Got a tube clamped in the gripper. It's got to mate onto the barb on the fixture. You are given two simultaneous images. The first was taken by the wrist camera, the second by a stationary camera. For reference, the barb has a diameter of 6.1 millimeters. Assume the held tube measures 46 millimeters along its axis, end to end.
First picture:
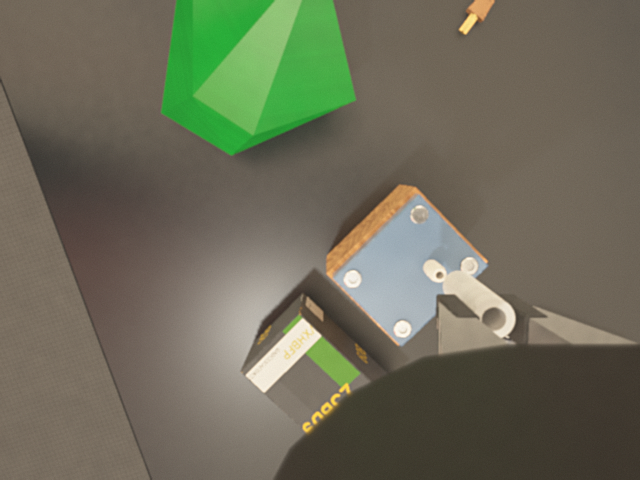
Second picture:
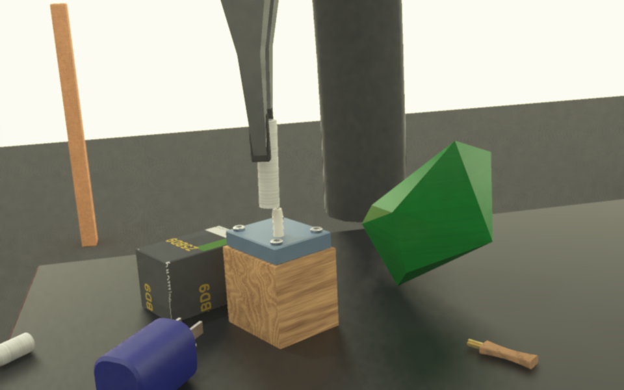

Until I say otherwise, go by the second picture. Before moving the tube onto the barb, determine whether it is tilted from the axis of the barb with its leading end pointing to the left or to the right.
Left
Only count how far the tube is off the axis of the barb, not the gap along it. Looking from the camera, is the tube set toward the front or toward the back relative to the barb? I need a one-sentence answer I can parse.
It is set toward the front.
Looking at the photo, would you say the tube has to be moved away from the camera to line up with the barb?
Yes
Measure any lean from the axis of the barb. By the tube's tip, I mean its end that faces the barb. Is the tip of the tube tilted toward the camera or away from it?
toward
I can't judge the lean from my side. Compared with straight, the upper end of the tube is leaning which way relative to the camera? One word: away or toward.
away
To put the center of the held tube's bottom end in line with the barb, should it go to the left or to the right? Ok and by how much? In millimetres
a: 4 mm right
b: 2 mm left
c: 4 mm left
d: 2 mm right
a
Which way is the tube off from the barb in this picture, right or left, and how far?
Left, 4 mm
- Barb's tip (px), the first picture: (439, 275)
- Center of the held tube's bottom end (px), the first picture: (458, 285)
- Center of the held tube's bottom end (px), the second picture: (269, 206)
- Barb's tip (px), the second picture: (277, 208)
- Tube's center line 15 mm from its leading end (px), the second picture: (268, 178)
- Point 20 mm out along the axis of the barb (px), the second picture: (274, 172)
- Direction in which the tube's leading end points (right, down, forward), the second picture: [0.02, 0.97, 0.22]
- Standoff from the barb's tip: 3 mm
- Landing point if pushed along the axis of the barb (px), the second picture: (269, 212)
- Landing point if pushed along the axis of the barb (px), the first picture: (456, 284)
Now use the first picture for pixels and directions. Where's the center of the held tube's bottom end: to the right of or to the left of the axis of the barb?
Right
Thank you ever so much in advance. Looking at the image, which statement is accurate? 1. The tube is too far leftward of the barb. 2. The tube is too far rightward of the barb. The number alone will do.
2
